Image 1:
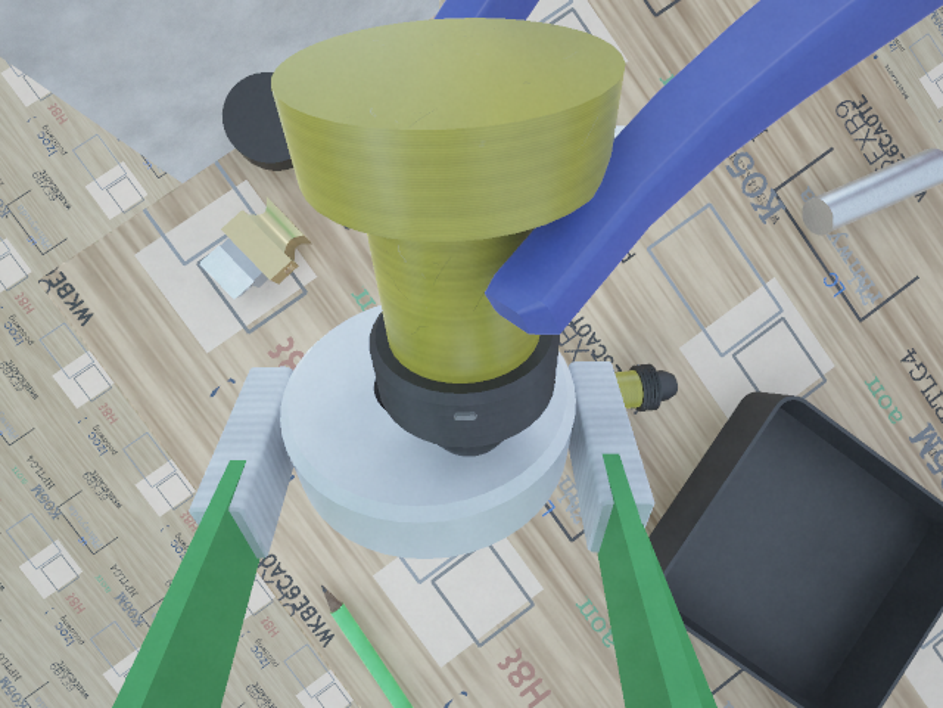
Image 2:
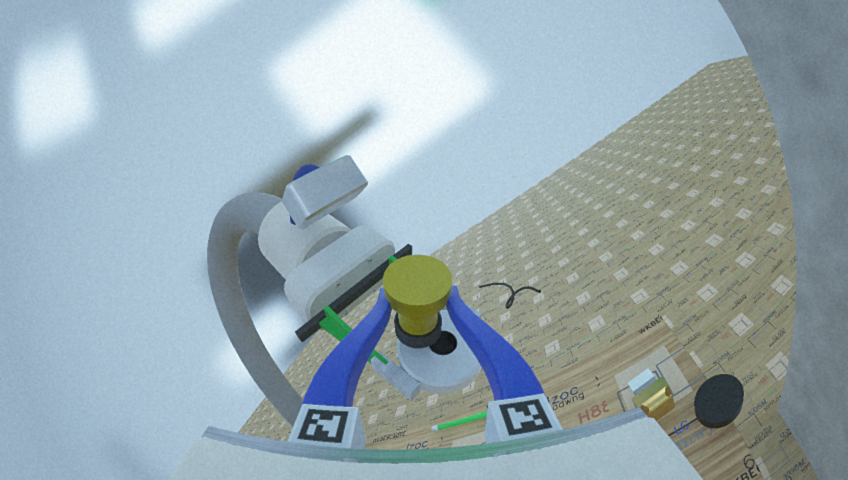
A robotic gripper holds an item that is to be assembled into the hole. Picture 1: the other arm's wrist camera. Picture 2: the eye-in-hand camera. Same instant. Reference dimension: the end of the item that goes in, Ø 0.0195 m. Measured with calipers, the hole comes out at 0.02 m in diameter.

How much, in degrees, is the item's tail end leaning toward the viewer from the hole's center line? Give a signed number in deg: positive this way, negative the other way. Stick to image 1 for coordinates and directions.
0
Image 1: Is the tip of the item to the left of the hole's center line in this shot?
no
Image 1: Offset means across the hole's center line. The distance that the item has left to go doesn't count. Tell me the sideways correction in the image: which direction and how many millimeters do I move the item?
Left, 8.8 mm
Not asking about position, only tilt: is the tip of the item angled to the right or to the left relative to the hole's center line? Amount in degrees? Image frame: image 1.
right, 1°
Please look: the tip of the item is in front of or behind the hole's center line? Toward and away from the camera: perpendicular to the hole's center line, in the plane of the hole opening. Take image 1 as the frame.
in front
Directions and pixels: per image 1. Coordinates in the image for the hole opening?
(421, 382)
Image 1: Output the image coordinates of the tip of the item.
(469, 425)
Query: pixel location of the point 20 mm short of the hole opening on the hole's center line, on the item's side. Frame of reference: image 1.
(413, 308)
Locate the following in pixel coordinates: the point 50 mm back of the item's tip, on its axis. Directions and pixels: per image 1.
(454, 170)
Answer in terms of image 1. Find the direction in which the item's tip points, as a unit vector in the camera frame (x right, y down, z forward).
[0.03, 0.71, 0.70]
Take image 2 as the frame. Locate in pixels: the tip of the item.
(418, 339)
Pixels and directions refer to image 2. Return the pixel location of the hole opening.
(442, 342)
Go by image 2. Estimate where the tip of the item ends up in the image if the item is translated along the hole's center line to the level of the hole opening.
(418, 341)
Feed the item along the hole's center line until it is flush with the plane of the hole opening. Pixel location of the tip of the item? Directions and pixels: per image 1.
(469, 433)
